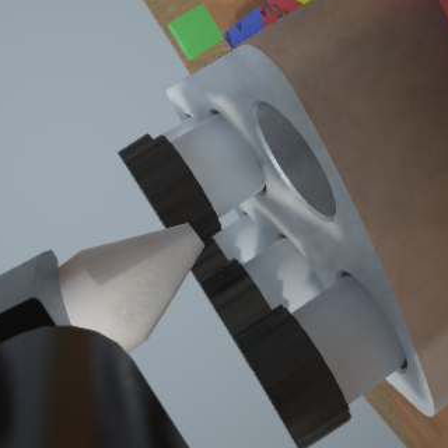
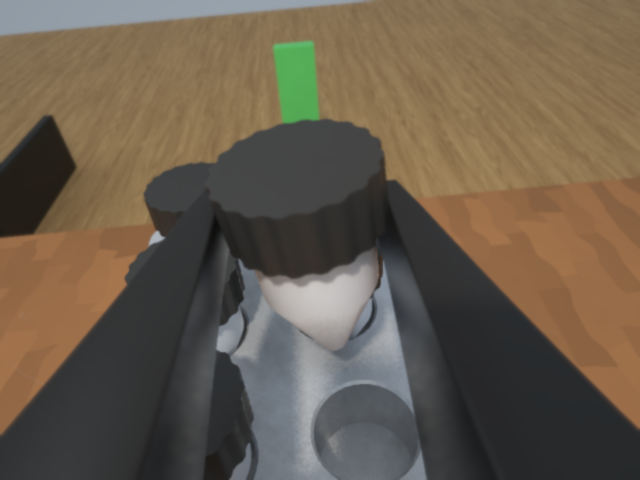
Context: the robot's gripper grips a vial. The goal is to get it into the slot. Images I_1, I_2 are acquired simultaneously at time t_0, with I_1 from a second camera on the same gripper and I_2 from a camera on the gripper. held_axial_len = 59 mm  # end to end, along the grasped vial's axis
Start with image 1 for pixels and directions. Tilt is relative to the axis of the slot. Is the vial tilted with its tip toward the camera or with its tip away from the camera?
It's tilted 2° with its tip toward the camera.
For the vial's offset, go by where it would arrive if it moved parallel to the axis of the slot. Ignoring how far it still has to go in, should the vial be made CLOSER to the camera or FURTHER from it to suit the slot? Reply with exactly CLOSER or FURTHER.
CLOSER
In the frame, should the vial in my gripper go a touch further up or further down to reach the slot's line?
up
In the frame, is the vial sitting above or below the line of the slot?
Below
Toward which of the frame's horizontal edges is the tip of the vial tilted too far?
Toward the top edge
